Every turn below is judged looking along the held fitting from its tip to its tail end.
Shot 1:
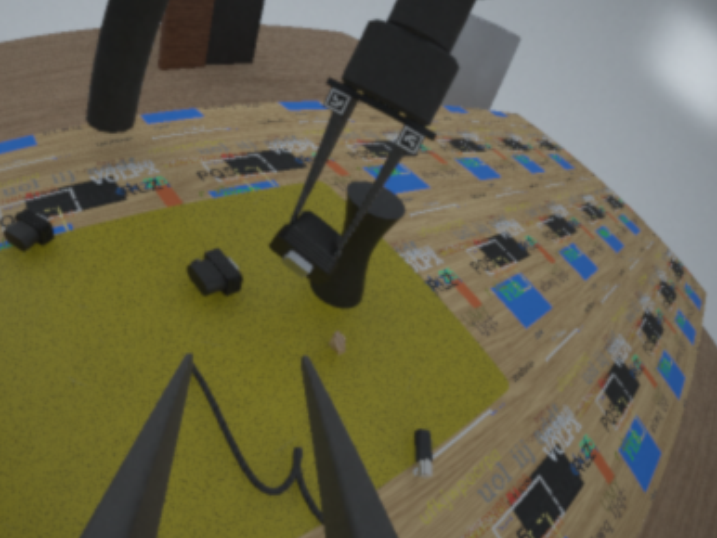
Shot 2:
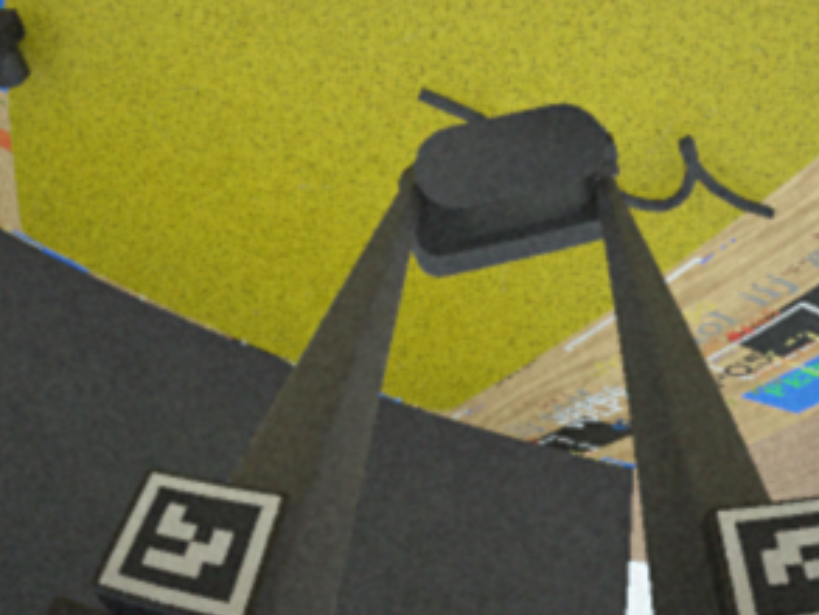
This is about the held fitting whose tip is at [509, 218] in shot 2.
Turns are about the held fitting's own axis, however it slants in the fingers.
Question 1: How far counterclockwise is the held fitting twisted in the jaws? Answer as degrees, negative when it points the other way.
-15
